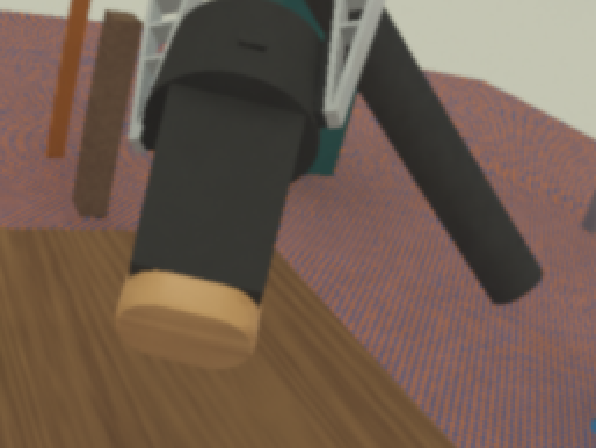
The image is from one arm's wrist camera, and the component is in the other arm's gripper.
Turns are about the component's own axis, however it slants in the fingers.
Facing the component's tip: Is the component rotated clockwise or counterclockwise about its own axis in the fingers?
Clockwise
